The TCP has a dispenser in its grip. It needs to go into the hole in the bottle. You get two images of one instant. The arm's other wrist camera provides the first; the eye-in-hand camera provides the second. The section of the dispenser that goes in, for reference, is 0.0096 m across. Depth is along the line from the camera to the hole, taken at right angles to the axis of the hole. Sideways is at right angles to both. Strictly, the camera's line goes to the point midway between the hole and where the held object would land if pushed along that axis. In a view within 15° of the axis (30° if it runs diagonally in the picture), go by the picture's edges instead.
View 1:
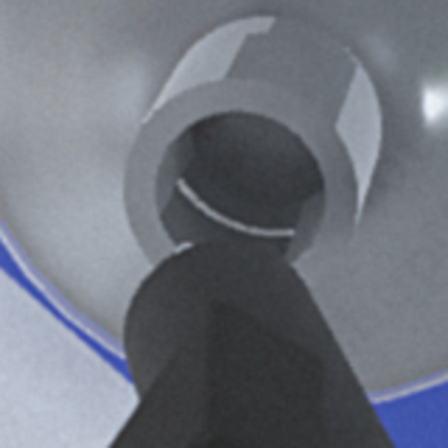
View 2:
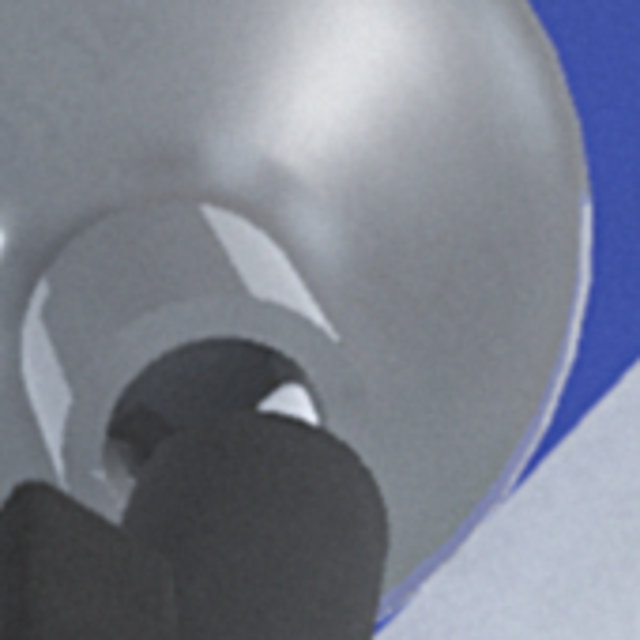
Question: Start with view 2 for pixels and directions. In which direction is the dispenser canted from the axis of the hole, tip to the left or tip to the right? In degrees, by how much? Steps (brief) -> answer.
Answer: Tip at (291, 400)
20 mm back along its center line: (252, 549)
If it were straight, that would be at (368, 535)
The difference has a component of 108.4 px to the left
At about 19.8 px/mm, that's 108.4 / 19.8 = 5.5 mm
Its rear end leans asin(5.5 / 20) = 16° that way, so its tip points to the right
Final answer: right, 16 degrees

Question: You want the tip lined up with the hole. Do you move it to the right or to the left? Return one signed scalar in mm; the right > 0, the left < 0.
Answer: -4.9

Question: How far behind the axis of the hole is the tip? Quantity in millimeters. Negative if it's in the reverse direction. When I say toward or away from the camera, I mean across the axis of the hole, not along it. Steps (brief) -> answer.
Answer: View 2: tip at (291, 400), hole at (216, 446)
View 1: tip at (187, 255), hole at (240, 195)
Let g be the gap along the axis, d the offset away from view 2's camera, and s the offset to the right in view 2
s ≈ 4.9 mm
In view 2 it looks -0.4 mm out along the axis: 0.39 g + 0.92 d - 0.03 s = -0.4
In view 1 it looks 5.7 mm out along the axis: 0.35 g - 0.59 d + 0.73 s = 5.7
Solving: g = 3.3 mm, d = -1.7 mm
Final answer: -1.7
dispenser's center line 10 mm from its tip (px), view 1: (205, 297)
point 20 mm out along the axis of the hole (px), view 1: (198, 289)
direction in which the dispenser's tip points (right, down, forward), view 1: [-0.15, -0.44, 0.89]
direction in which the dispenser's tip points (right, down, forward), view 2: [0.15, -0.51, 0.85]
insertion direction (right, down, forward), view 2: [-0.14, -0.47, 0.87]
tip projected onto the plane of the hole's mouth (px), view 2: (280, 381)
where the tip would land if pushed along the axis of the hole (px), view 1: (194, 240)

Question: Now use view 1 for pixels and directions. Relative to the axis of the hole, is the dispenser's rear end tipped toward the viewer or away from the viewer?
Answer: toward

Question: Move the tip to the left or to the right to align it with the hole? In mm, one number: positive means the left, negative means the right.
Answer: -1.7

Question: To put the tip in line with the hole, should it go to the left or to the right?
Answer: right
